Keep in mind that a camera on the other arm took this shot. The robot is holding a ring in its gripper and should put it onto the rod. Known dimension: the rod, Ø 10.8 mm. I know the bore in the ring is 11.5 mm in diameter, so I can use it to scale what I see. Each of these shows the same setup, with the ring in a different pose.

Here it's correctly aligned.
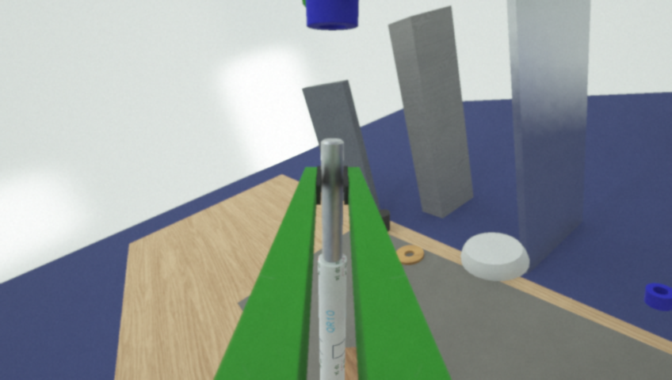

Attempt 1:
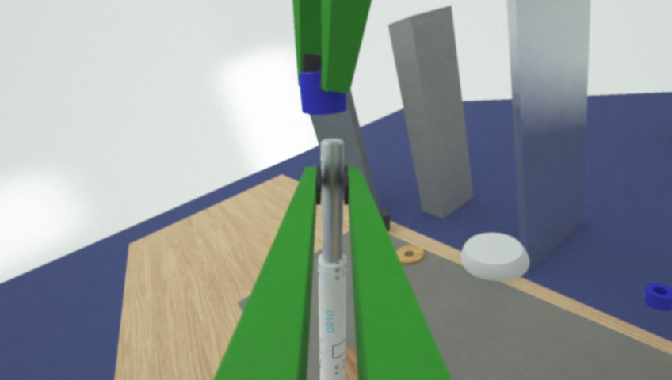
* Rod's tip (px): [332, 140]
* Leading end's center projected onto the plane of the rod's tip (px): [324, 137]
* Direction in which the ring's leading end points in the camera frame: [0.06, 0.93, 0.37]

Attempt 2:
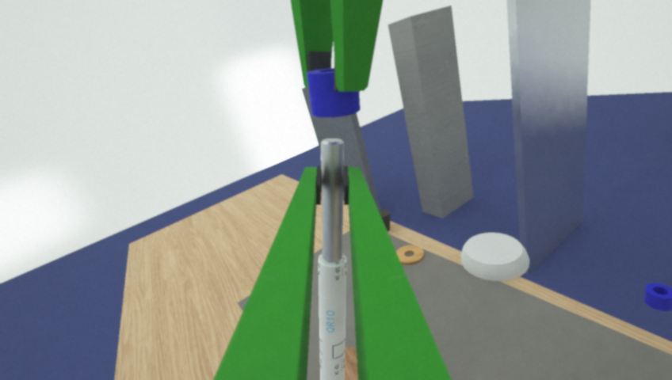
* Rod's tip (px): [332, 140]
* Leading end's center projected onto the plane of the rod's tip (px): [335, 141]
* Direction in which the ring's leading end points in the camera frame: [0.09, 0.90, 0.42]

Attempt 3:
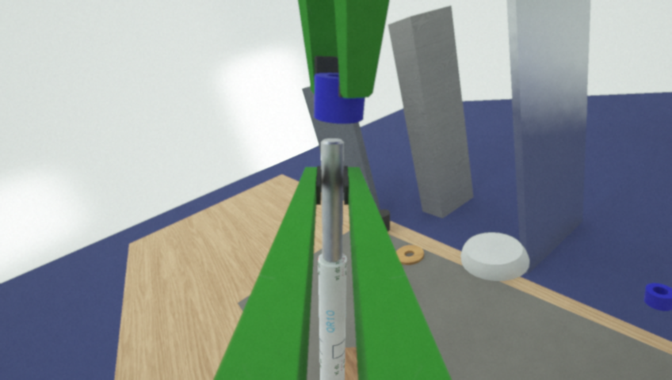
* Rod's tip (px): [332, 140]
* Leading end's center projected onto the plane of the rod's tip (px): [338, 142]
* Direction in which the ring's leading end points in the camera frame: [-0.05, 0.90, 0.43]

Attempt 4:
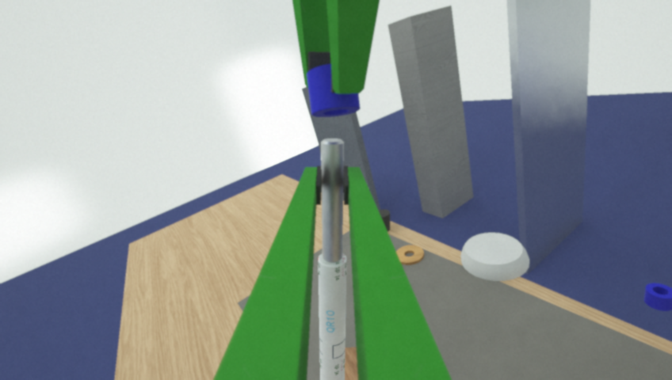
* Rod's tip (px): [332, 140]
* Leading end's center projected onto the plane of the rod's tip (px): [335, 141]
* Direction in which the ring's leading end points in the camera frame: [0.12, 0.99, 0.05]
